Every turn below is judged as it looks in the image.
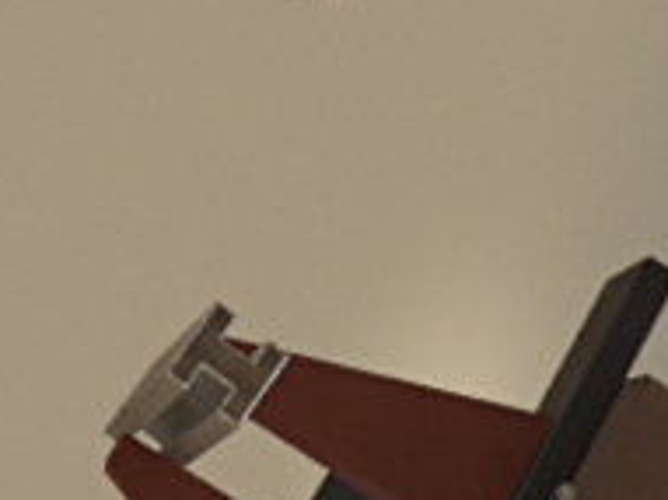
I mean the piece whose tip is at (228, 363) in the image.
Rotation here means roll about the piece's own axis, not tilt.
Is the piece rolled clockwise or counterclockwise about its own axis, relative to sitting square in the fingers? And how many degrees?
4.8° clockwise
